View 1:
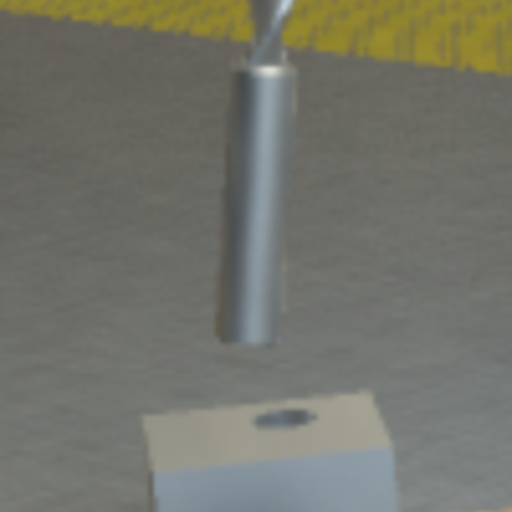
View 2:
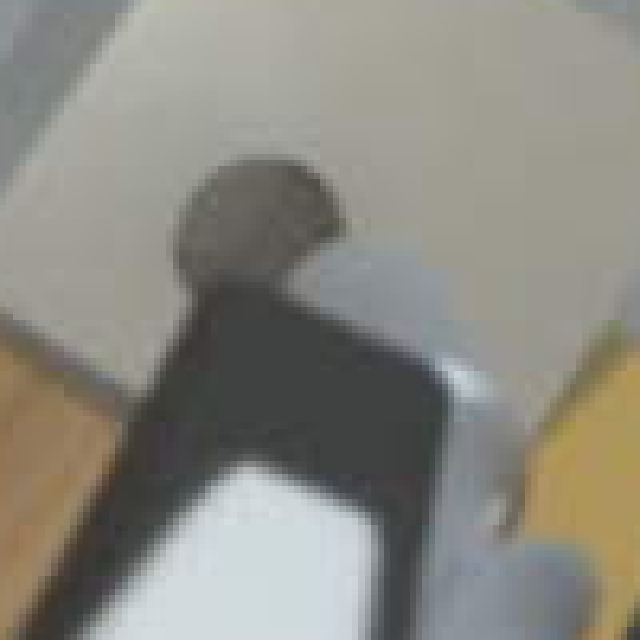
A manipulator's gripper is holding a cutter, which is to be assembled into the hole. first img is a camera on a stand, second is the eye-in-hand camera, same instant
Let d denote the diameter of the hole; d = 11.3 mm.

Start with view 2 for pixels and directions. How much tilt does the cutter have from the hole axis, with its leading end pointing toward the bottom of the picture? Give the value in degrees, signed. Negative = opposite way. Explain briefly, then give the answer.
Leading end at (361, 324)
50 mm back along its center line: (413, 489)
If it were straight, that would be at (558, 551)
The difference has a component of 72.8 px toward the top of the picture
At about 22.33 px/mm, that's 72.8 / 22.33 = 3.3 mm
Its tail end leans asin(3.3 / 50) = 4° that way, so its leading end points toward the bottom of the picture
Answer: 4

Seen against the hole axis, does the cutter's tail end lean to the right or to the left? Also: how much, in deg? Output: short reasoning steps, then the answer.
Leading end at (361, 324)
50 mm back along its center line: (413, 489)
If it were straight, that would be at (558, 551)
The difference has a component of 143.5 px to the left
At about 21.49 px/mm, that's 143.5 / 21.49 = 6.7 mm
Its tail end leans asin(6.7 / 50) = 8° that way, so its leading end points to the right
Answer: left, 8°

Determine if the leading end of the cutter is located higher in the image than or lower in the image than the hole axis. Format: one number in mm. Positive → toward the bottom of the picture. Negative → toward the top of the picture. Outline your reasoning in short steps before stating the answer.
Leading end at (361, 324), hole at (260, 243)
Gap along the axis ≈ 14.4 mm
Pushed straight in, it lands at (321, 279)
Its miss has a component of 40.3 px toward the bottom of the picture
Scale that way ≈ 15.4 px/mm
Offset = 40.3 / 15.4 = 2.6 mm
Answer: 2.6

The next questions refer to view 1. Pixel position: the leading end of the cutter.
(247, 342)

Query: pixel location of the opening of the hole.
(283, 419)

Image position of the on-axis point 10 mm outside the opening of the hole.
(278, 364)

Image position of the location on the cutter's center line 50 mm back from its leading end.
(265, 58)

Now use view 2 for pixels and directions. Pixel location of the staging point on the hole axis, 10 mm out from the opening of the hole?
(284, 272)

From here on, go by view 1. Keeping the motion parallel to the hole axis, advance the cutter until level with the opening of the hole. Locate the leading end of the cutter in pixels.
(255, 422)

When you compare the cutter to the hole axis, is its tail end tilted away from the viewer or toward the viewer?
away

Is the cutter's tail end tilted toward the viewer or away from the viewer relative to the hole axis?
away

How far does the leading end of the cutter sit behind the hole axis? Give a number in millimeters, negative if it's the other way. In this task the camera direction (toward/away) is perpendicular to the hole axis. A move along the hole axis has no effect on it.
-0.4
